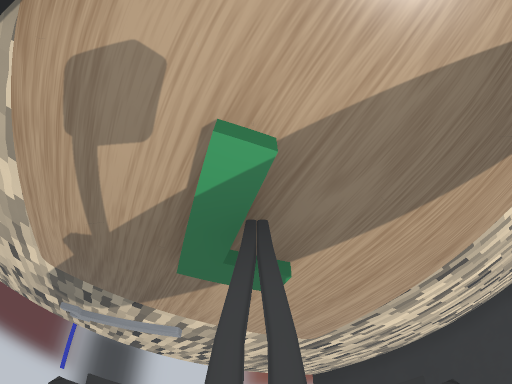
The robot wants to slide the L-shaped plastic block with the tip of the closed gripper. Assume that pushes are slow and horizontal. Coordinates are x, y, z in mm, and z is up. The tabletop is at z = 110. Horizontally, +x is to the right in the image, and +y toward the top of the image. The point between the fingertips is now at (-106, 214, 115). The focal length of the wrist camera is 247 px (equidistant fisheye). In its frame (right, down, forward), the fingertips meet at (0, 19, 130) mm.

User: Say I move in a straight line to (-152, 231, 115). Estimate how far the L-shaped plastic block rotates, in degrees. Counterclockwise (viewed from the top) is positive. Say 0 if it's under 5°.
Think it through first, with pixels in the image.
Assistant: The push goes from (256, 227) to (164, 203).
In the image, it goes mostly left.
The center of mass is at (227, 240).
The push's line passes above the center of mass.
Pushing left, above the center of mass, turns it counterclockwise.
Answer: 34

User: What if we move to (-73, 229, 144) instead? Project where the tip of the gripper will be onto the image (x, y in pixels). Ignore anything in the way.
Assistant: (333, 253)

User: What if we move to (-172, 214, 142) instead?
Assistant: (126, 262)

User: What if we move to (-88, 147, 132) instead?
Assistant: (281, 307)
